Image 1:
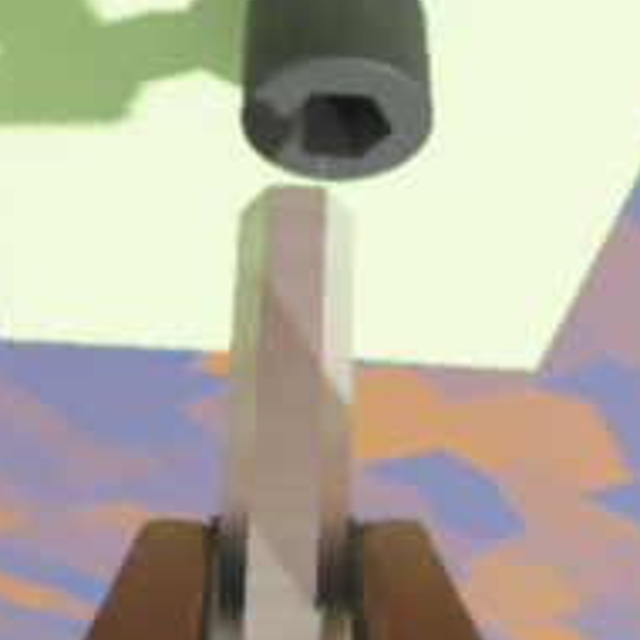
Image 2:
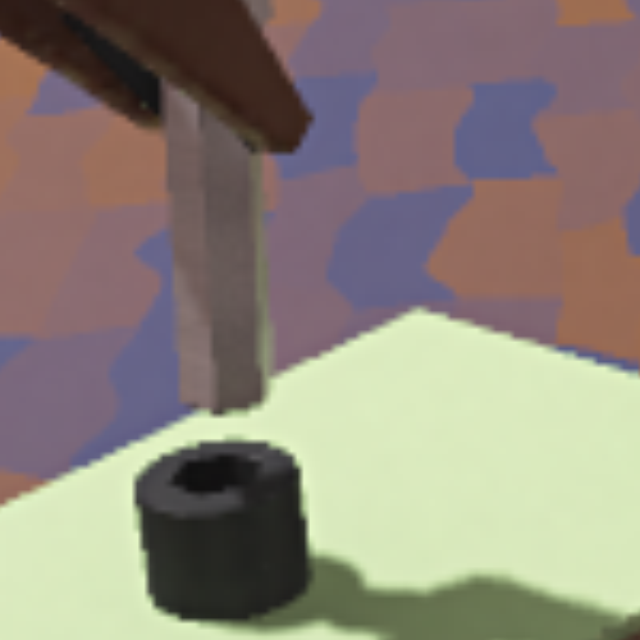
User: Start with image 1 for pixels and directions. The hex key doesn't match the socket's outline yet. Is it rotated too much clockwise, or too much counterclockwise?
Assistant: It's rotated too much counterclockwise.
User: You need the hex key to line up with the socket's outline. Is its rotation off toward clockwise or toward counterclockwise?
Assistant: It's off toward counterclockwise.
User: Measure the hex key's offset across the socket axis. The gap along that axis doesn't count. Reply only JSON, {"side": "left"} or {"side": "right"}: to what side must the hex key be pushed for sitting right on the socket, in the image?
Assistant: {"side": "right"}
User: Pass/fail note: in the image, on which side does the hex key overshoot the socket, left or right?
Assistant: Left
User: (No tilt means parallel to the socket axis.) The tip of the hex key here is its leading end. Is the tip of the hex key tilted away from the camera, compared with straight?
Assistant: No
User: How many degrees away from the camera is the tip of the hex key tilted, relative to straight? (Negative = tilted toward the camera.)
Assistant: -5°
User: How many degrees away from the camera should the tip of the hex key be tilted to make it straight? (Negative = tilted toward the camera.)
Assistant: 5°
